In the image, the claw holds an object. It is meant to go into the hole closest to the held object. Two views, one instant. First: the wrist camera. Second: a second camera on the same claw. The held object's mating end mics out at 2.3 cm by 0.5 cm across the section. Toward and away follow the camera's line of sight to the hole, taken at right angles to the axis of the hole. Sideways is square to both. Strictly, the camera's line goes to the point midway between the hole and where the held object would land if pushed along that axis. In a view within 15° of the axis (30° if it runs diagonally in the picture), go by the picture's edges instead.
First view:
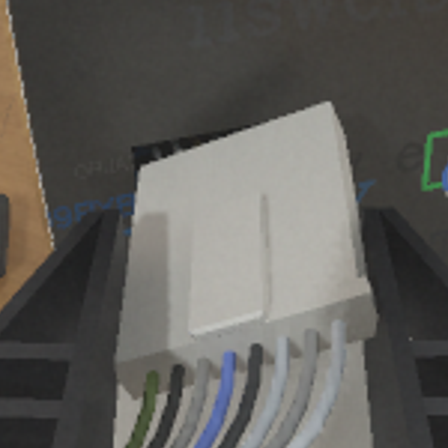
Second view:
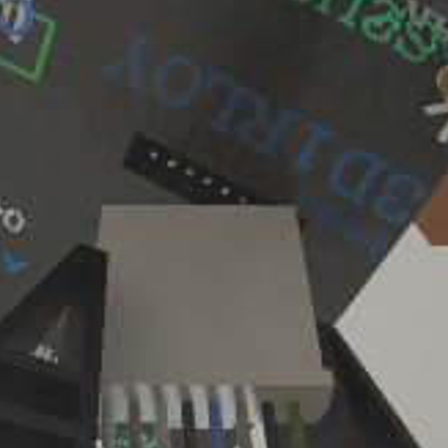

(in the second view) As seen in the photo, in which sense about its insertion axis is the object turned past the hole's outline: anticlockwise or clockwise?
anticlockwise
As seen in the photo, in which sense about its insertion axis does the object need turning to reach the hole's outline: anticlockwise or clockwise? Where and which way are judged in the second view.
clockwise
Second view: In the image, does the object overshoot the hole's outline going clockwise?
No.
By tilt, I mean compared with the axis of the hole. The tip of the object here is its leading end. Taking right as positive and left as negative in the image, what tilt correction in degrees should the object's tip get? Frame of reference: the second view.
16°
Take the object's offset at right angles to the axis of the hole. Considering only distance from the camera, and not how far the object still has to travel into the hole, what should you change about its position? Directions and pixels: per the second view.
Move it closer to the camera
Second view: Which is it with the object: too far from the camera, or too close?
Too far from the camera, 2.1 mm.
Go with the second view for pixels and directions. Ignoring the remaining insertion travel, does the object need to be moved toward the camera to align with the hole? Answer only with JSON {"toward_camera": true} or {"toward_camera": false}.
{"toward_camera": true}
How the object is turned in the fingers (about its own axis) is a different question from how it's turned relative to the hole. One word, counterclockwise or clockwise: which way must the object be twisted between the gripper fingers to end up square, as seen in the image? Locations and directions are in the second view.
clockwise
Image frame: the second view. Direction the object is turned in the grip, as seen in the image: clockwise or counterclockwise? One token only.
counterclockwise
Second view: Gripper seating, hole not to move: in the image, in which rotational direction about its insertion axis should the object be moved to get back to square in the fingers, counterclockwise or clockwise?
Clockwise
